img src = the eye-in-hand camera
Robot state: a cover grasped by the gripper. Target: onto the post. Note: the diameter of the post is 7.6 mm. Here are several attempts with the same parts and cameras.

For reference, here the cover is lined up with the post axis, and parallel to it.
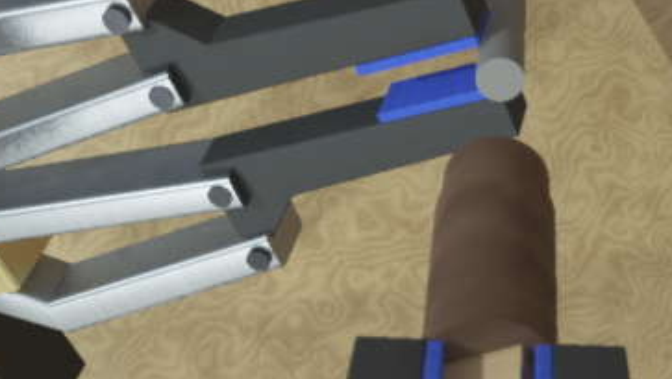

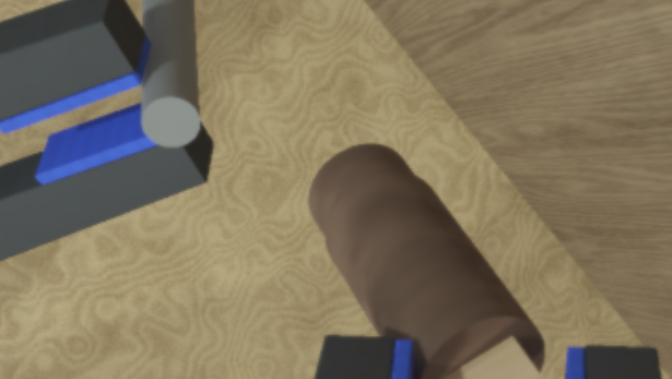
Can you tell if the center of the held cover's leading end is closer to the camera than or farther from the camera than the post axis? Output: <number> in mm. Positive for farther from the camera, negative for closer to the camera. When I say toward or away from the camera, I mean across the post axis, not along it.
12

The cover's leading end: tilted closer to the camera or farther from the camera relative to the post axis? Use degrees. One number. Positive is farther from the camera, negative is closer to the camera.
-0.9
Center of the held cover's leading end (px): (358, 189)

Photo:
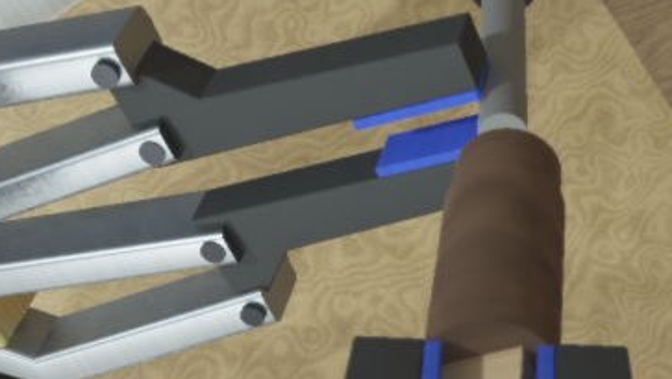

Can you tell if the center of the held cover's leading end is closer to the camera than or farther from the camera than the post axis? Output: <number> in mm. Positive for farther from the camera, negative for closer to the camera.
-5

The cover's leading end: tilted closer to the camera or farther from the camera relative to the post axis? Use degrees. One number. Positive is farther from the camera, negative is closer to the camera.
-2.7
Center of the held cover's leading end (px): (507, 171)

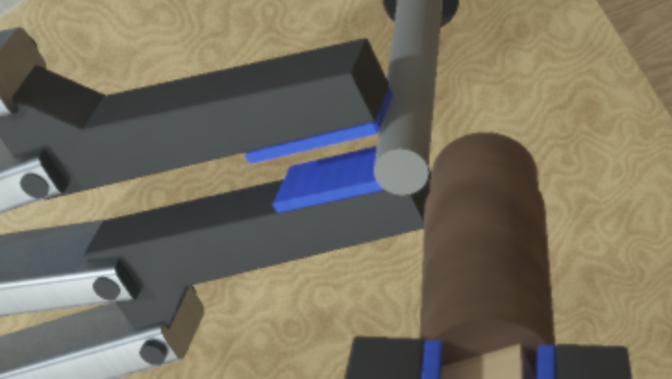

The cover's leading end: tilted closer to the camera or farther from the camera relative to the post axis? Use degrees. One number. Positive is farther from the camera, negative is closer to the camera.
-0.6
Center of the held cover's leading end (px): (484, 176)

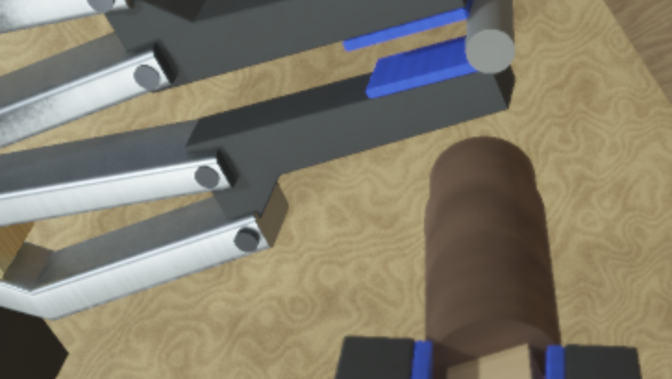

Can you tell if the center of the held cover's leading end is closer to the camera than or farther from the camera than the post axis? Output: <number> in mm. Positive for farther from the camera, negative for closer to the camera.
4
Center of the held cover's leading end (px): (482, 180)

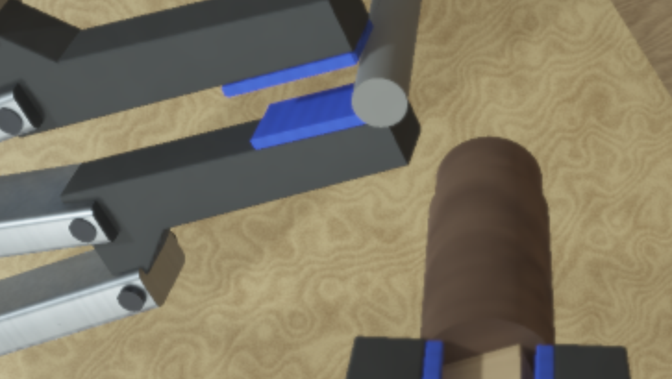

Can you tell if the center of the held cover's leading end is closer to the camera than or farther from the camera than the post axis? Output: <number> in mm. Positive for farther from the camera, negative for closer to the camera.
9

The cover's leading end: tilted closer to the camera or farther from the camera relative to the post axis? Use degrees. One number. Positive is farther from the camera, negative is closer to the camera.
0.2
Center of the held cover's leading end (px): (489, 180)

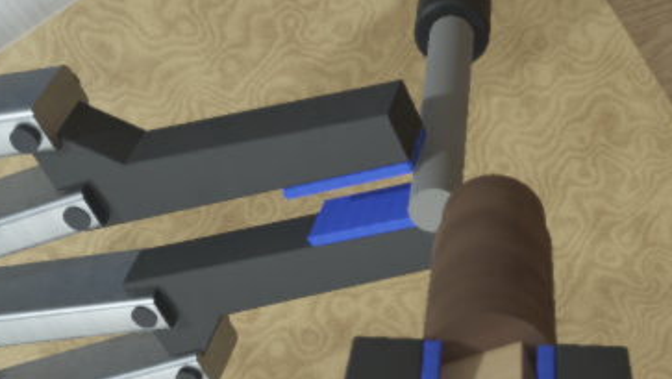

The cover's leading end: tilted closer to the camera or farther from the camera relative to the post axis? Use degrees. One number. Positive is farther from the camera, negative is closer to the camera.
9.4
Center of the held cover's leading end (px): (493, 221)

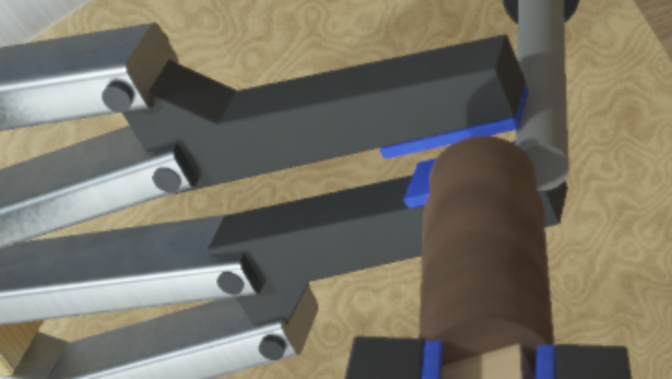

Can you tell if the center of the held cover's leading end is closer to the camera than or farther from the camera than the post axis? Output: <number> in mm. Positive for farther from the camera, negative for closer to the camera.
1

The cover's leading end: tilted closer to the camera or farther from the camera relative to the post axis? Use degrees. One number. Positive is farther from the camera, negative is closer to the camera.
-0.1
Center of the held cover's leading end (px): (482, 180)
